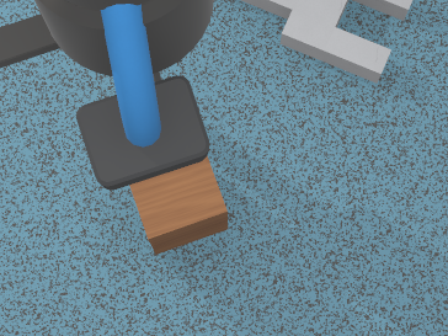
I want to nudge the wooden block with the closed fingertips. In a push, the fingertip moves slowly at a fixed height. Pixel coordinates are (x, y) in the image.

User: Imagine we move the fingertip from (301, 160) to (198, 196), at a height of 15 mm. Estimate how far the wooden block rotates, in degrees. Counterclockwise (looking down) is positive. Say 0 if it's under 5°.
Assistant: 0
